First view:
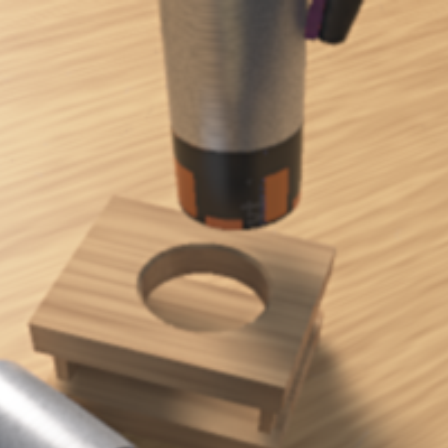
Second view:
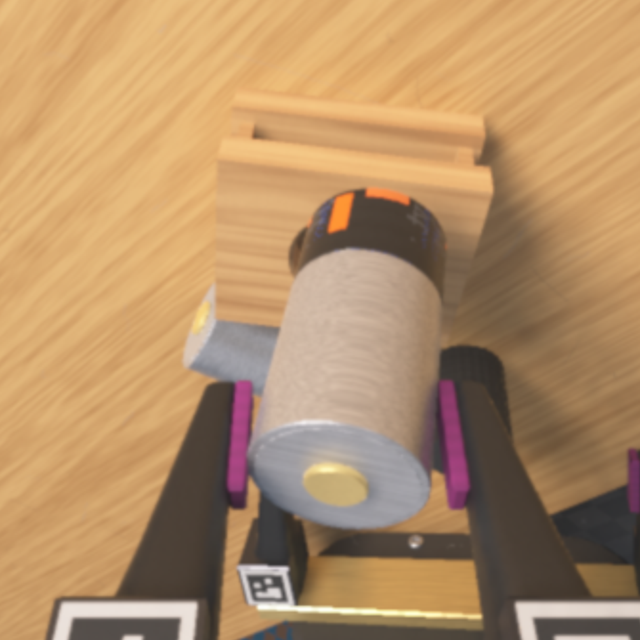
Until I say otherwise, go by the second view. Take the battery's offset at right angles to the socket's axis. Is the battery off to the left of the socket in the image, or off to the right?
It's off to the right.
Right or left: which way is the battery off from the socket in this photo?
It's off to the right.
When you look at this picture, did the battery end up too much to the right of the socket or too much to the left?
right
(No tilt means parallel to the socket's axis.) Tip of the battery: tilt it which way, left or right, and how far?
5° to the left
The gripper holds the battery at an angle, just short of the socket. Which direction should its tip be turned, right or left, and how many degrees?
Left, 5 degrees
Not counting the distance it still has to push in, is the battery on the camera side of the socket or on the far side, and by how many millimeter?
On the camera side, 16.4 mm.
